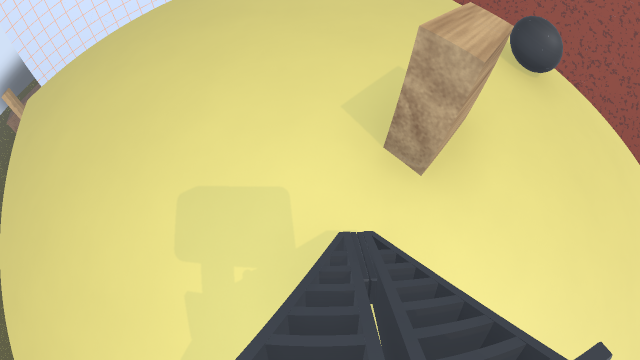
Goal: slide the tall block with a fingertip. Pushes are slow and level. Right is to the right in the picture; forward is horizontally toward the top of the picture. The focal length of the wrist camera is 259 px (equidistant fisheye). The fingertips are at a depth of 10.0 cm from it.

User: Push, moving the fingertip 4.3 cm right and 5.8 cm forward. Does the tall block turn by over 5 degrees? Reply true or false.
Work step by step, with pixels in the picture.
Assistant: The push goes from [355, 242] to [427, 132].
In the picture, it goes mostly up.
The center of mass is at [451, 85]. Projected to the push's height, it's at [435, 118].
The push's line passes through the center of mass.
Pushing up, through the center of mass, slides it with almost no turn.
Answer: false
